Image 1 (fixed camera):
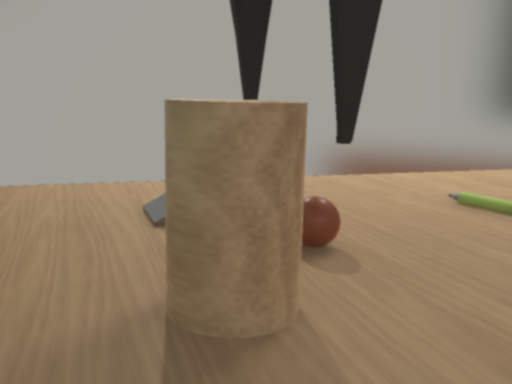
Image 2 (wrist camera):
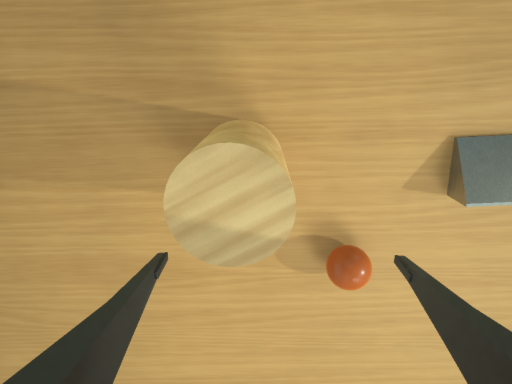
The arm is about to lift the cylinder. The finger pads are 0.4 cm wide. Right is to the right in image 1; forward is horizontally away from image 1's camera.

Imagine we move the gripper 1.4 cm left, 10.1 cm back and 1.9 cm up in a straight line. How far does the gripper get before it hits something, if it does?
About 5.6 cm
